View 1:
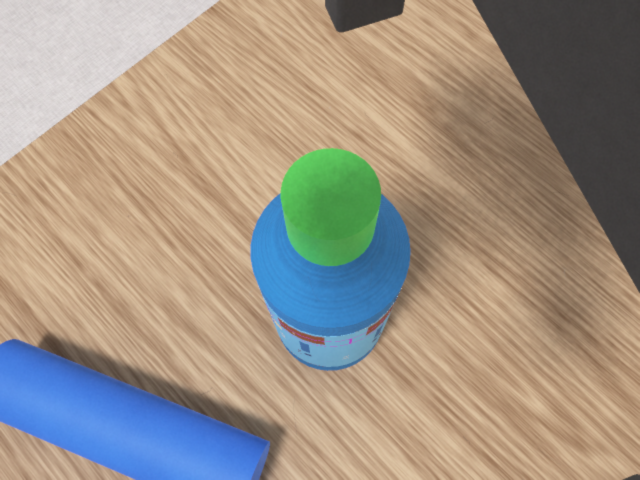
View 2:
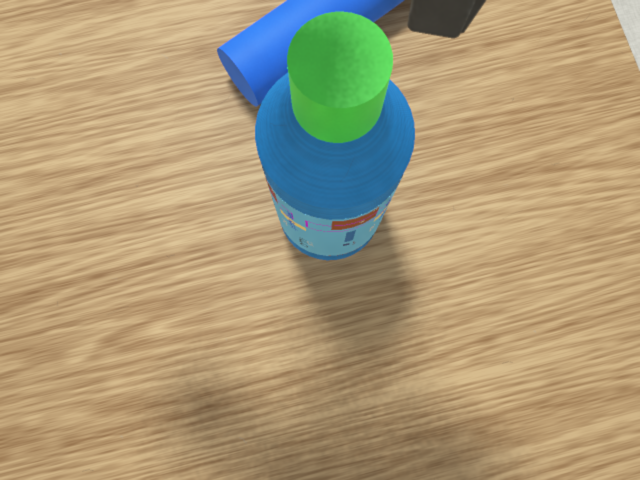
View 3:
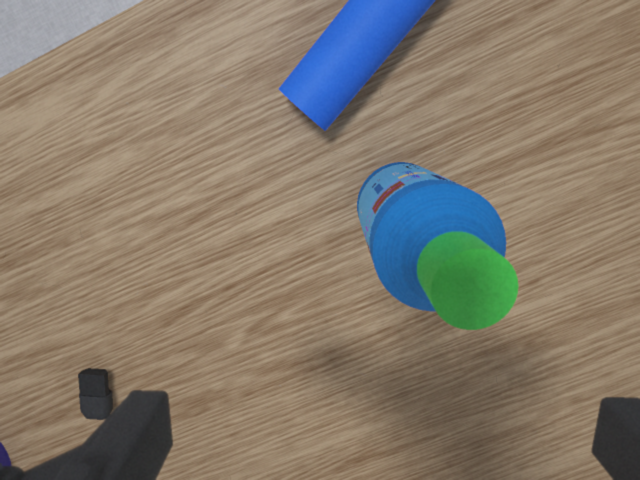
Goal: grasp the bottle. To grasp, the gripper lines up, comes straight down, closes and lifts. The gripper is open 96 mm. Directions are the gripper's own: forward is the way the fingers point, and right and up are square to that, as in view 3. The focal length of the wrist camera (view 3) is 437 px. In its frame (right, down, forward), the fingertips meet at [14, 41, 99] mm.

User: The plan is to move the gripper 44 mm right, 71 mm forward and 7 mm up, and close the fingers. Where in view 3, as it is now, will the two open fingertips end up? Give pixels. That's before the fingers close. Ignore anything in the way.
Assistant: [349, 283] and [605, 286]

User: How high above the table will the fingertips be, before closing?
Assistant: 132 mm

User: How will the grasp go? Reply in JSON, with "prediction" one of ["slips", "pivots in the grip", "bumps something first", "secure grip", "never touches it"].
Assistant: {"prediction": "secure grip"}

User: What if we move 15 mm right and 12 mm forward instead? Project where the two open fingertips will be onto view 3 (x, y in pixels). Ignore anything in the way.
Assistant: [246, 388] and [626, 393]

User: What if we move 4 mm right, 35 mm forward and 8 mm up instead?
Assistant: [221, 320] and [542, 324]

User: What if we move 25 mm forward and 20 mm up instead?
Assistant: [197, 295] and [551, 299]

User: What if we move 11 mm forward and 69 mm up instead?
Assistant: [163, 108] and [615, 109]

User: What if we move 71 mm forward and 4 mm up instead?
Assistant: [234, 289] and [486, 291]

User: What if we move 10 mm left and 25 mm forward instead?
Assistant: [166, 360] and [506, 364]

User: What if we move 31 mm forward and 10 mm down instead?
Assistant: [209, 380] and [528, 385]
